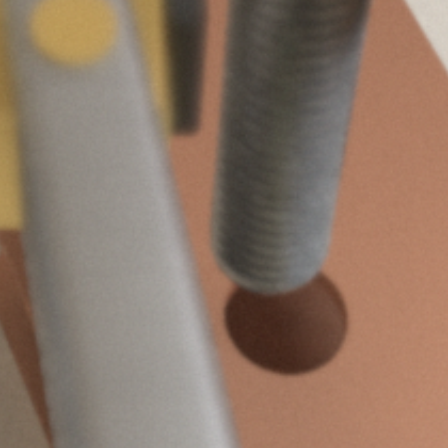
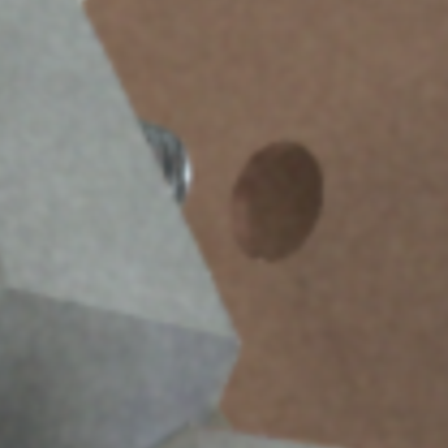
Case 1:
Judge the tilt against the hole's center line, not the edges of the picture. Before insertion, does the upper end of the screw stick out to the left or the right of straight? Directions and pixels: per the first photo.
left
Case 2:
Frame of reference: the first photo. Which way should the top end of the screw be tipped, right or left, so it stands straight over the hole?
It should be tipped right.
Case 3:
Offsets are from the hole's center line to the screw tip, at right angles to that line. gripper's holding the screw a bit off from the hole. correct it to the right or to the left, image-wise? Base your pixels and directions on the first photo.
to the right
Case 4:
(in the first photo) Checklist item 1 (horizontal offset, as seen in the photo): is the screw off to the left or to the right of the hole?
Left
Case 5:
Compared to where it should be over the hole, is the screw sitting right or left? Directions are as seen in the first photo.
left
